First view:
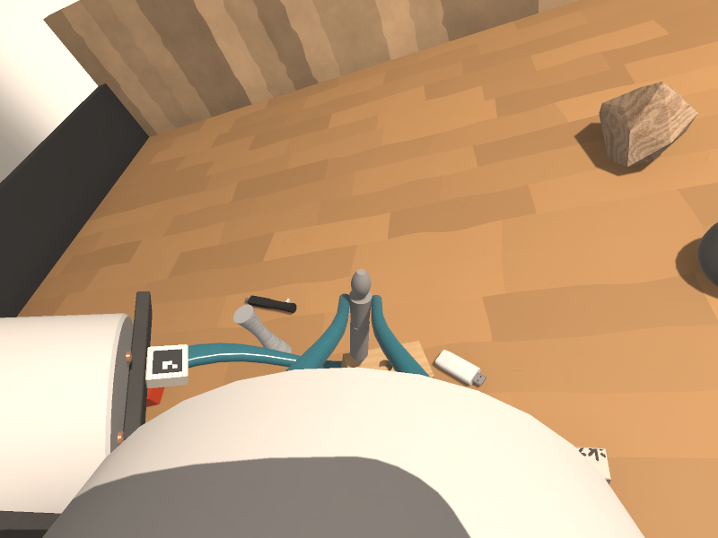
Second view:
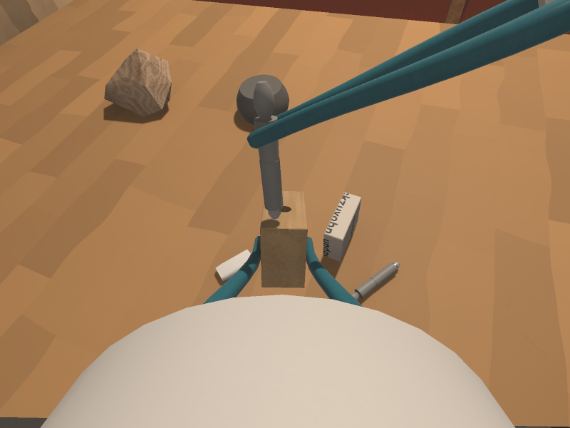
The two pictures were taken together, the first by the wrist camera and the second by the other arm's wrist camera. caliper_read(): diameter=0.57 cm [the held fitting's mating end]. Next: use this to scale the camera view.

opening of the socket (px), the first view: [385, 365]
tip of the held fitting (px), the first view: [358, 360]
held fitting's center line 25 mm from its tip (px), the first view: [359, 326]
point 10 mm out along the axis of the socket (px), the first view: [389, 354]
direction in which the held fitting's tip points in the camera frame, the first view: [-0.01, 0.72, 0.69]
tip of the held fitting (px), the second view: [275, 217]
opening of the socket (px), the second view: [284, 209]
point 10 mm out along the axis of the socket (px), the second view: [285, 190]
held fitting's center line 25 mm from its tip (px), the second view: [270, 165]
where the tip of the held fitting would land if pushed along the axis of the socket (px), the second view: [275, 221]
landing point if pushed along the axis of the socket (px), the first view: [358, 362]

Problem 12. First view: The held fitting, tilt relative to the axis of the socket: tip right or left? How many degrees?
5.8 deg right

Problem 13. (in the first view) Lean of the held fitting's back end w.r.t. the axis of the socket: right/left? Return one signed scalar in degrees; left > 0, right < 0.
5.8

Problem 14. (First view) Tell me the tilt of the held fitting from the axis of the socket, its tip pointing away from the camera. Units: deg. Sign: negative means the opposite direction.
-2.0
